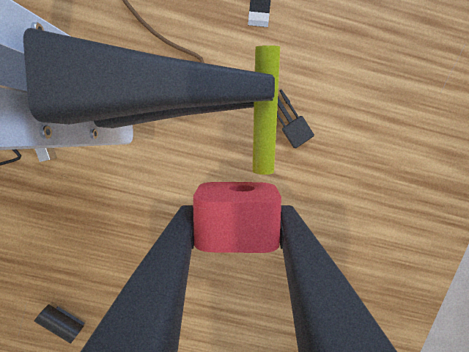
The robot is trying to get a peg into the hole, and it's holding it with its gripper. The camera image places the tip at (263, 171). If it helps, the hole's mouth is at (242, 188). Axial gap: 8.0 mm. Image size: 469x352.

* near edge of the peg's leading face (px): (263, 174)
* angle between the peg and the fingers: 90°
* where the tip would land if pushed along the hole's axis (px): (262, 188)
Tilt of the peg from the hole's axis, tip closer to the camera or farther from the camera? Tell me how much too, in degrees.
7° farther
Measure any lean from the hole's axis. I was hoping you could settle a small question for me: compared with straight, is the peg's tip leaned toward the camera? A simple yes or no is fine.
No
